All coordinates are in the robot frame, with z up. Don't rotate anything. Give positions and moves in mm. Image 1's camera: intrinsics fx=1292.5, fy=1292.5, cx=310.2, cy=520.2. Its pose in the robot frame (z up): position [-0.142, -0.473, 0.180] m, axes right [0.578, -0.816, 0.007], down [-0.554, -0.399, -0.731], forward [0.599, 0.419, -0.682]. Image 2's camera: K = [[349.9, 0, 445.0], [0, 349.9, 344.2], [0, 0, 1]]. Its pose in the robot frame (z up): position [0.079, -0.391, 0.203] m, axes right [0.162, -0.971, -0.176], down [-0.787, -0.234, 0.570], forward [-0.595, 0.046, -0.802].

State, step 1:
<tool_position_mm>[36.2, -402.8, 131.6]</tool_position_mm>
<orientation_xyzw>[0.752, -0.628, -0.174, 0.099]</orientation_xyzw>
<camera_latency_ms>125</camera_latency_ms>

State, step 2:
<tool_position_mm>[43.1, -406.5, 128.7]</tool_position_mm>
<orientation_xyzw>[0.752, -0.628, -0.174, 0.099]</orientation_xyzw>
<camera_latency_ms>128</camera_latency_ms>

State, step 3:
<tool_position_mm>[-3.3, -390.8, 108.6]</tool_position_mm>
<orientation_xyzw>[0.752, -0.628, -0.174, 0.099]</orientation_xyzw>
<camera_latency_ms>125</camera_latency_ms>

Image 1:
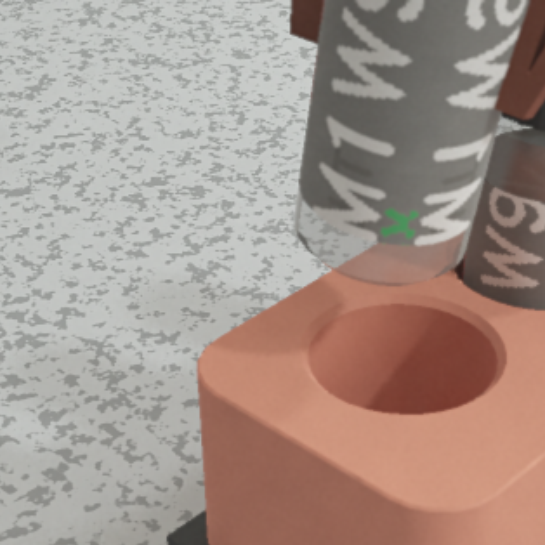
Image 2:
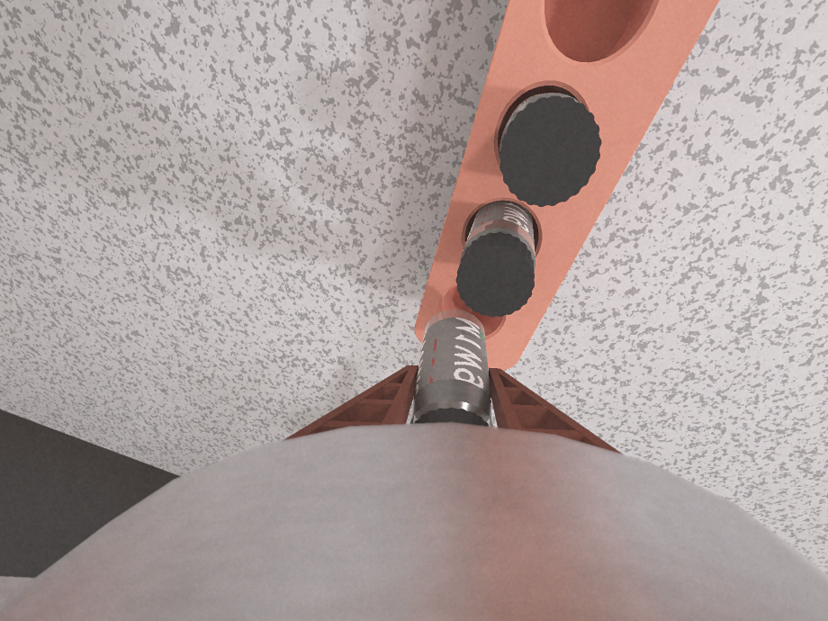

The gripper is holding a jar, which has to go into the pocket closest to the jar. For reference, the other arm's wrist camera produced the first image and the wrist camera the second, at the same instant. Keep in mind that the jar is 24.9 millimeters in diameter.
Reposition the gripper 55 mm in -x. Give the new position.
[-58.3, -390.8, 108.6]
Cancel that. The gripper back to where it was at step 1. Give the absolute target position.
[36.2, -402.8, 131.6]
